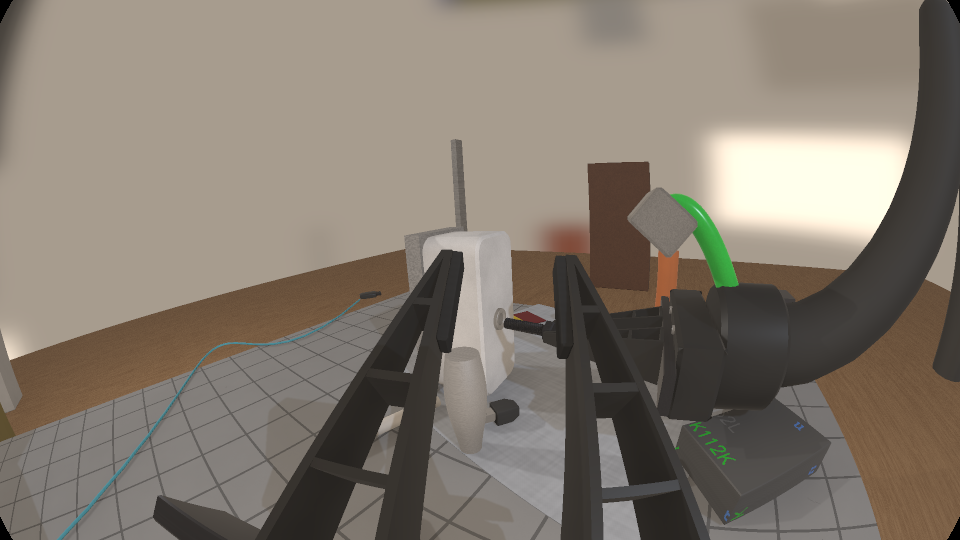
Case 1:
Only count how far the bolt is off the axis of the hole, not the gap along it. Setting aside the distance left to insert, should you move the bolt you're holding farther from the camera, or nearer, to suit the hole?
Farther

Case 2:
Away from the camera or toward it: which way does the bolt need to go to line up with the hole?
away

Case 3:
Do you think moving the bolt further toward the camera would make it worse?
Yes

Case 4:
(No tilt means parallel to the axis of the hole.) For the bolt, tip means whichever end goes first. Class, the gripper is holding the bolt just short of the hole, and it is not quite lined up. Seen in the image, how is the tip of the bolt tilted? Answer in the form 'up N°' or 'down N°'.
up 3.5°

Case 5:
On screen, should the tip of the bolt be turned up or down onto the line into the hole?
down

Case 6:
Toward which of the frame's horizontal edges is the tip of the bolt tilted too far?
Toward the top edge

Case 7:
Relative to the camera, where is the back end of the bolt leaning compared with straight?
Toward the camera

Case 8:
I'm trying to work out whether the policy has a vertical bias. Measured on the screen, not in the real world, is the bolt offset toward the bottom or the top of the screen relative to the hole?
Bottom

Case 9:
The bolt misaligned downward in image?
Yes
